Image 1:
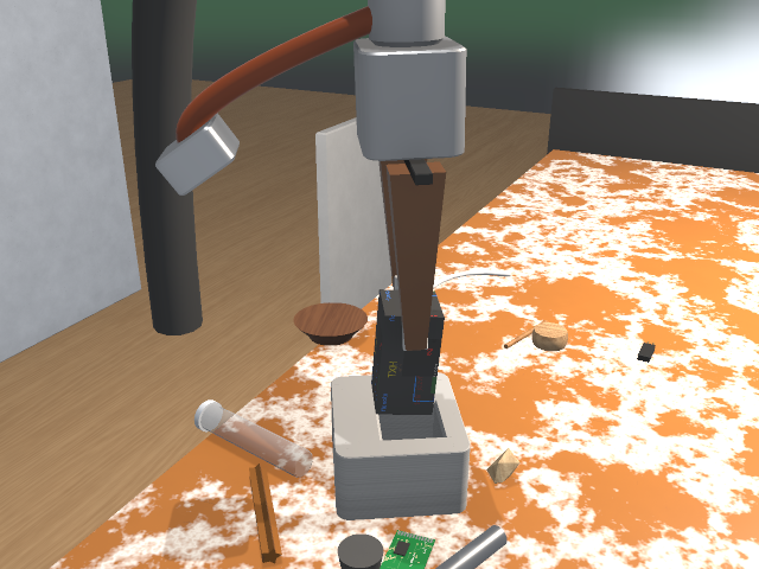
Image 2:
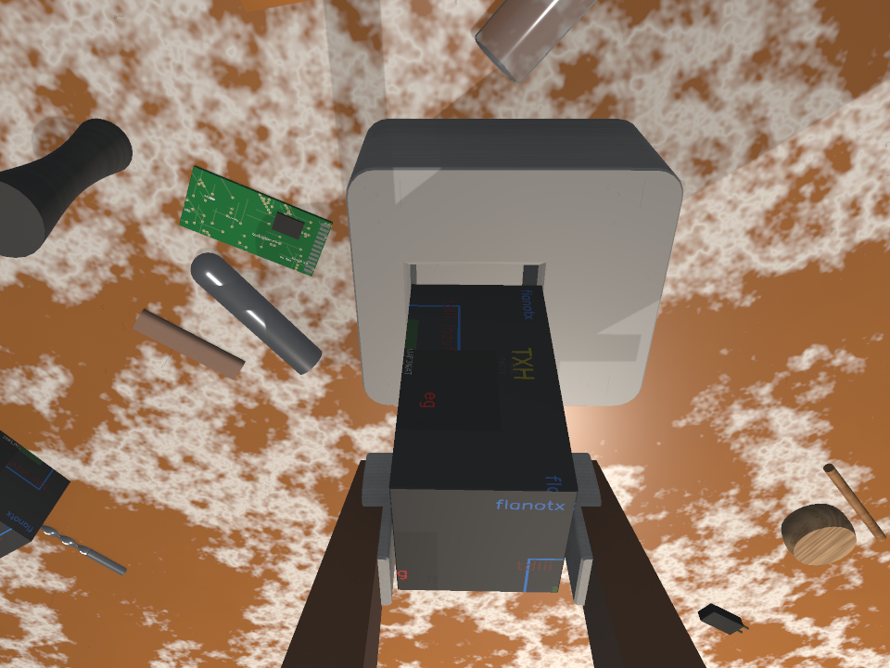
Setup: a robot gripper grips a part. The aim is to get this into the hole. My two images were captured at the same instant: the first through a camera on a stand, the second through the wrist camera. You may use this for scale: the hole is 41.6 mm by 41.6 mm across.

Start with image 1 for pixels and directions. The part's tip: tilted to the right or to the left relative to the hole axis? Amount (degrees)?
left, 4 degrees
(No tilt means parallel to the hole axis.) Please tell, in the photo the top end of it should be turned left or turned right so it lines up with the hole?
left
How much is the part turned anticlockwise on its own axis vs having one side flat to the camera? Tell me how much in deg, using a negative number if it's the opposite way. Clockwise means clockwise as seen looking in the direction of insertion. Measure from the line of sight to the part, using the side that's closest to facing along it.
10
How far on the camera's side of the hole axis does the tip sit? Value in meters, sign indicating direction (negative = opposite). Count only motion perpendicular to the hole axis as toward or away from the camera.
0.0009
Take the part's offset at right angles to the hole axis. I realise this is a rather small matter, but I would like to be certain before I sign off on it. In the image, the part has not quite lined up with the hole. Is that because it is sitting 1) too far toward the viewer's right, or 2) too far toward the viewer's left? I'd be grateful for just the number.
2
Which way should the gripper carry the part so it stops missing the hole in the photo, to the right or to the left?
It should carry it to the right.
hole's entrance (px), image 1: (409, 419)
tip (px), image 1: (400, 398)
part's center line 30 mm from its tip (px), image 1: (404, 361)
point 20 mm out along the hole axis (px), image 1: (409, 395)
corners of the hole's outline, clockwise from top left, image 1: (377, 404), (434, 401), (443, 435), (382, 438)
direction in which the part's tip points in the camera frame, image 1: [-0.08, 0.90, 0.42]
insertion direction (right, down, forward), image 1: [0.00, 0.91, 0.41]
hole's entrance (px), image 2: (472, 322)
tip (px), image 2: (474, 335)
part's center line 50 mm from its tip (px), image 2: (478, 459)
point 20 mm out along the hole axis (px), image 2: (474, 356)
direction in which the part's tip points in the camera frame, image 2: [0.02, -0.62, 0.79]
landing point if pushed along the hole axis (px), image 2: (473, 306)
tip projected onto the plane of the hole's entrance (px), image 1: (400, 419)
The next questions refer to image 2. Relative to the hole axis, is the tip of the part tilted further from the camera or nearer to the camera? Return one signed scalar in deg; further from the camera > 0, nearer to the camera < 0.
-4
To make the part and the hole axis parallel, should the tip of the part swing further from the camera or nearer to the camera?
further
